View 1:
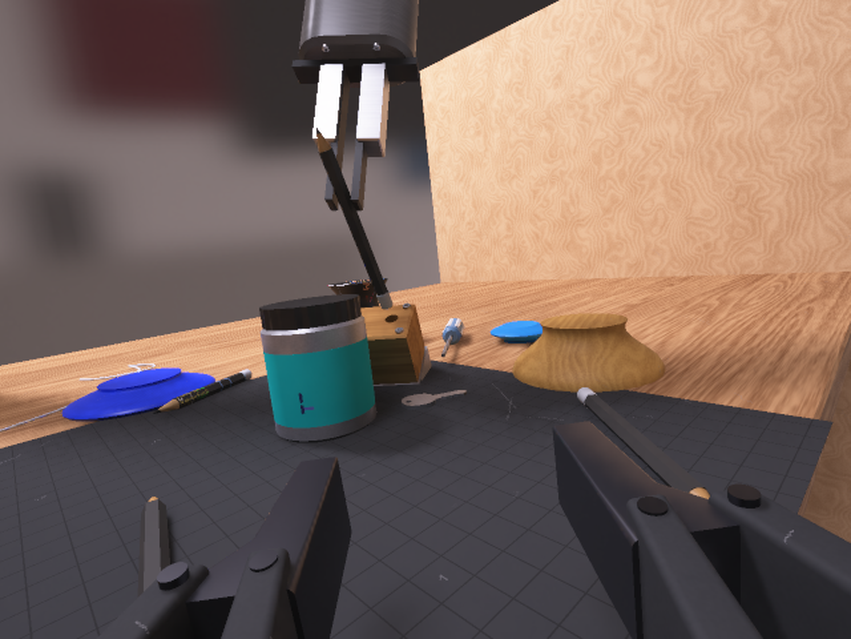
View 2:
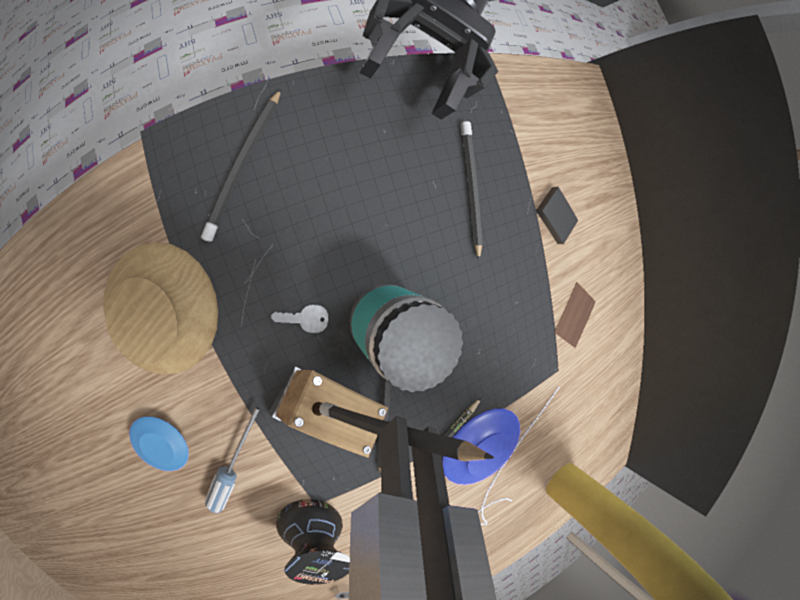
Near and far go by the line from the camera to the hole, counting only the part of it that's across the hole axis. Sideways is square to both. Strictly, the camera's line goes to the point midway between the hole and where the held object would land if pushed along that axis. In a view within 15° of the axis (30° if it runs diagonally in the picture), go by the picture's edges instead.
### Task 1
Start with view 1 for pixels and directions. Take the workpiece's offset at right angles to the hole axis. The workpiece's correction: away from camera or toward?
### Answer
Away from the camera.
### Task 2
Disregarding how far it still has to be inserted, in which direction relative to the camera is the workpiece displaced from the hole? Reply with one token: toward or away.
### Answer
toward
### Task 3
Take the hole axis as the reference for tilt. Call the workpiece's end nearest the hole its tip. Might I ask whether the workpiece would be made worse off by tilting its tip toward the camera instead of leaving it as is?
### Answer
Yes
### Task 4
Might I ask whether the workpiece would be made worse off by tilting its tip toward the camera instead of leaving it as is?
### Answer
Yes
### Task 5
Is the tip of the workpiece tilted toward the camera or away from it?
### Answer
toward
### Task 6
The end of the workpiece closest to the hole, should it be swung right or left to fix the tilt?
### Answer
It should be swung left.
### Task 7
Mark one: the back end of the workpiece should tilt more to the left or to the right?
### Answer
right
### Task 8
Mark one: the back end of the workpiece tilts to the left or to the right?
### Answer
left
